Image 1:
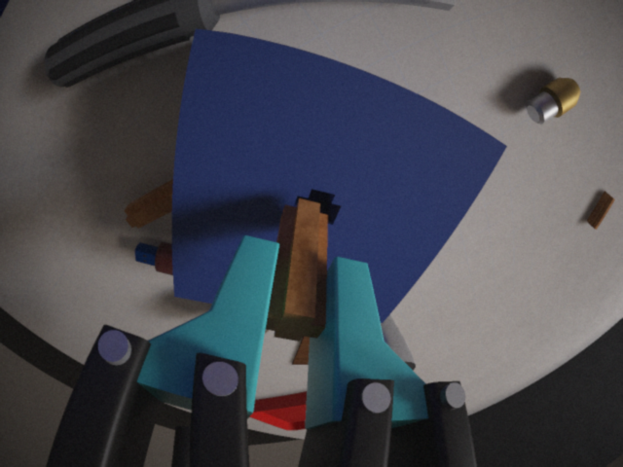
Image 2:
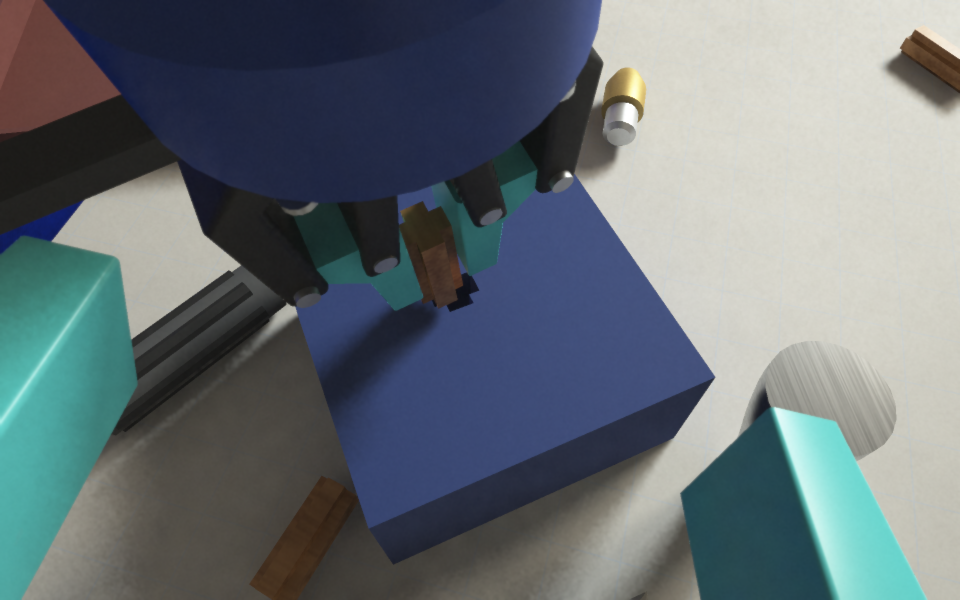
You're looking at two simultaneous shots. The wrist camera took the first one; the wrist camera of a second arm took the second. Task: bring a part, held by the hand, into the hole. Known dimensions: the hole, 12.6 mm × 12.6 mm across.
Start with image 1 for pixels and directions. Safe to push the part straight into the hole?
Not yet. Tilt the part's back end 9° right and 4° towards the camera, pivoting on its tip. Turn it 2° clockwise, as seen from its back end. Move the part 3 mm right and 1 mm away from the camera. Then push it straight in.
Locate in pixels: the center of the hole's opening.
(315, 210)
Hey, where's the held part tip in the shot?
(303, 217)
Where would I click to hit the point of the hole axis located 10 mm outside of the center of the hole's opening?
(320, 233)
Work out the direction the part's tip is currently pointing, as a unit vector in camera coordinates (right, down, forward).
[0.05, -0.70, 0.71]
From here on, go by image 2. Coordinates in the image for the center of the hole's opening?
(452, 288)
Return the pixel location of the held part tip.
(438, 286)
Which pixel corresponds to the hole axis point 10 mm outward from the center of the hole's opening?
(450, 266)
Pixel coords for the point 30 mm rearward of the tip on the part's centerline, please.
(422, 229)
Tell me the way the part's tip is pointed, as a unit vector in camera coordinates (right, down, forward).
[0.05, 0.38, 0.92]
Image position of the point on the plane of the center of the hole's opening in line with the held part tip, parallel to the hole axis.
(439, 294)
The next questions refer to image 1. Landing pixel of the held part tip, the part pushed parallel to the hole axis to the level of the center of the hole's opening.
(302, 208)
